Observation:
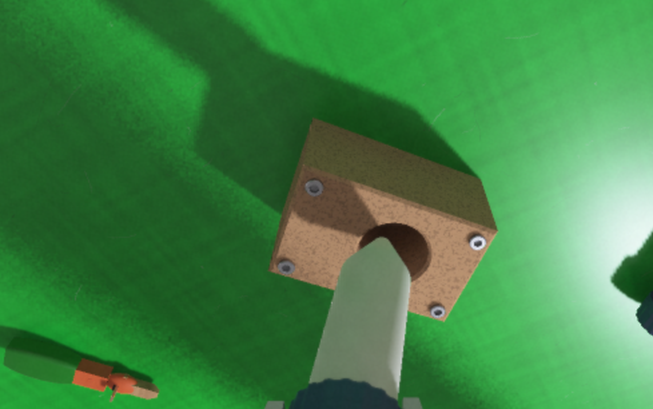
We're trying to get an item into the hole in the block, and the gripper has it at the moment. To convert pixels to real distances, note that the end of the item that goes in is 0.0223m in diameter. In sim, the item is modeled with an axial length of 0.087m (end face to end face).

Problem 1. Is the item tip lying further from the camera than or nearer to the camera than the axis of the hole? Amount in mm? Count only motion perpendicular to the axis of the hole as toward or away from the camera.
6.8 mm nearer

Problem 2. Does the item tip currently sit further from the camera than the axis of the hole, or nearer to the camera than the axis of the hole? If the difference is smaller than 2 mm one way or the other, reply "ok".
nearer

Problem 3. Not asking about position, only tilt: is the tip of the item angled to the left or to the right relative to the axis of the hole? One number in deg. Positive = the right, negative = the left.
7

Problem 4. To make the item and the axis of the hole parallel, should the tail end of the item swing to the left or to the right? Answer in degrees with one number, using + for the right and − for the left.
7
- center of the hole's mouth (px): (392, 255)
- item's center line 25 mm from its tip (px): (373, 289)
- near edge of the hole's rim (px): (391, 224)
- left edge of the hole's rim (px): (357, 256)
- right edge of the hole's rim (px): (428, 253)
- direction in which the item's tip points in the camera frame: [0.08, -0.61, 0.79]
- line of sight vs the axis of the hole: 35 degrees
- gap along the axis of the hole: 2.9 mm
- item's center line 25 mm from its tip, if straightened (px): (383, 289)
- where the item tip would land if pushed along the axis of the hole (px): (381, 239)
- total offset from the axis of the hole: 7.7 mm
